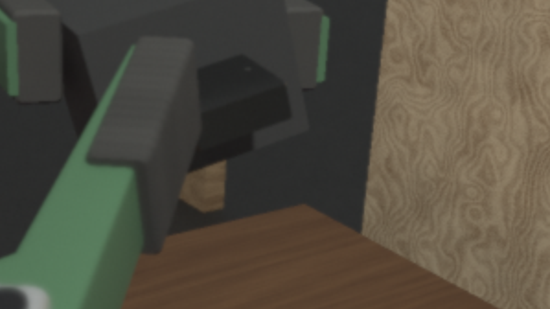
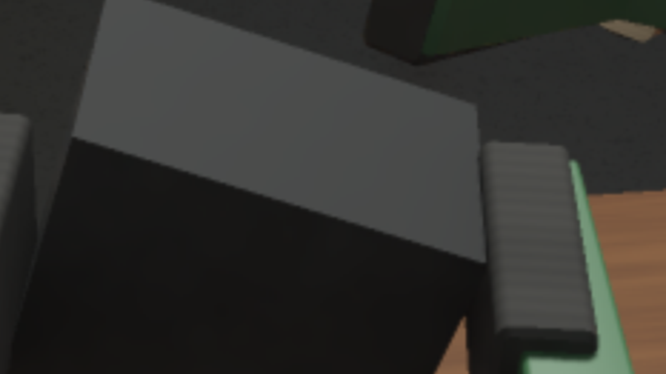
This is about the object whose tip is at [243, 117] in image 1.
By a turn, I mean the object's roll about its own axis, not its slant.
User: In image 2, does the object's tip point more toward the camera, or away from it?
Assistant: away
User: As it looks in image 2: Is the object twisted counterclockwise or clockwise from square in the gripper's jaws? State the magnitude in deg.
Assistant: clockwise, 15.9 deg
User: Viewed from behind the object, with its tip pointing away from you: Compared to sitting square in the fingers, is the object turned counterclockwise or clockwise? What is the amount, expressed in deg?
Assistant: clockwise, 15.9 deg
